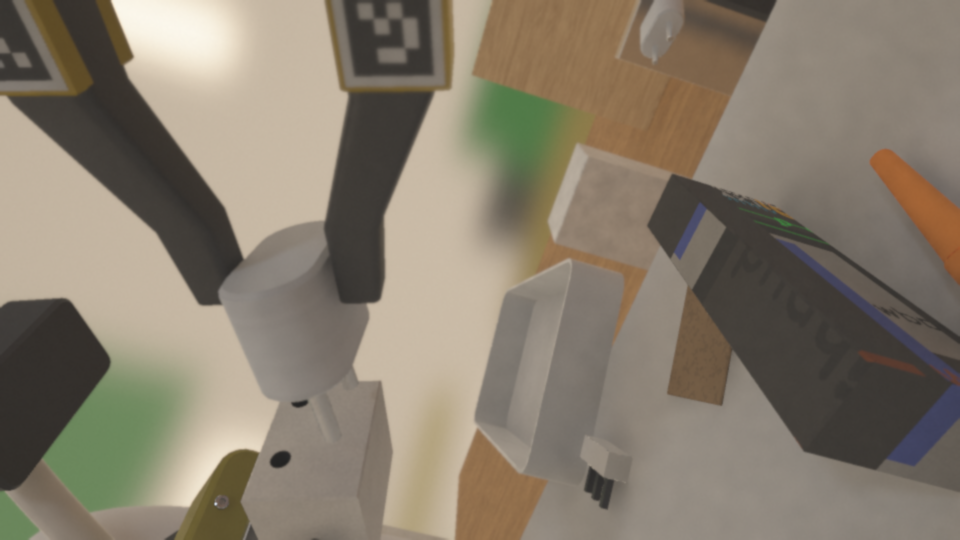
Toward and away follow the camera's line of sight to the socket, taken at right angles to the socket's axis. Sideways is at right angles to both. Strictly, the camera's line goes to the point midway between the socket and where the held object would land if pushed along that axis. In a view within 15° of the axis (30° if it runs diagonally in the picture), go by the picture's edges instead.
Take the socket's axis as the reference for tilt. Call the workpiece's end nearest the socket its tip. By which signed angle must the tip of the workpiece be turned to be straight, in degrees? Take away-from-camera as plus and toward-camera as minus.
+11.5°
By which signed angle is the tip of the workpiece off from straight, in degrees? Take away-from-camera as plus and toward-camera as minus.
-11.5°
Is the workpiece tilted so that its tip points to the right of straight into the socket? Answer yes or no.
yes
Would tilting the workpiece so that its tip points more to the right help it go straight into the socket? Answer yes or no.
no
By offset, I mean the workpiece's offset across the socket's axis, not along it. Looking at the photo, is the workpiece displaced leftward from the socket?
No
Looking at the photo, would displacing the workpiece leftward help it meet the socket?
Yes
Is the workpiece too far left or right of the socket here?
right
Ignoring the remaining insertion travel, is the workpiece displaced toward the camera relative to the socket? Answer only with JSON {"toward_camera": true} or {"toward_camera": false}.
{"toward_camera": true}
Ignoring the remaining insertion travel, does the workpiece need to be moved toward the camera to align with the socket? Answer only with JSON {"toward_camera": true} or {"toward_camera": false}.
{"toward_camera": false}
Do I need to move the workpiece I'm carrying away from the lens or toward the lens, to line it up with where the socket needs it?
I need to move it away from the lens.
